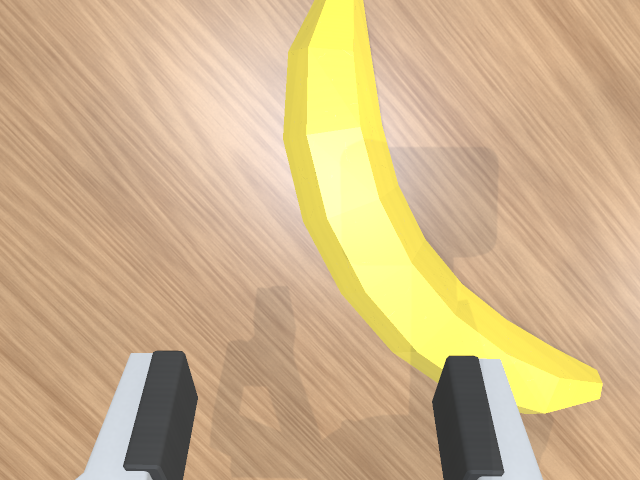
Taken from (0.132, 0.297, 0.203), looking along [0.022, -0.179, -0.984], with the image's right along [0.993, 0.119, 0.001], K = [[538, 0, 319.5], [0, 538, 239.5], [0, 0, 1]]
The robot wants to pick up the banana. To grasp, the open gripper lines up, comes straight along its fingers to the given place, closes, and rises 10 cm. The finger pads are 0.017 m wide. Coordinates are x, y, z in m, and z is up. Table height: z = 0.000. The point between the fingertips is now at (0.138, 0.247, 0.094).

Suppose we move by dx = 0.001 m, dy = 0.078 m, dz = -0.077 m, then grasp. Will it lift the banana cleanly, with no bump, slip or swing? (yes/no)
yes

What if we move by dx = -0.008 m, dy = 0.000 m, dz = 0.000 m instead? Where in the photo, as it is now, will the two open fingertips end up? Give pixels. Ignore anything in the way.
(154, 370) and (401, 374)

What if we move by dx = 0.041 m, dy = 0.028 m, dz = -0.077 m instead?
(367, 220) and (519, 222)

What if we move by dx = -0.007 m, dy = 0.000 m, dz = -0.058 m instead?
(213, 295) and (377, 297)

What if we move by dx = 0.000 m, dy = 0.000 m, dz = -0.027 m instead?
(216, 330) and (416, 334)
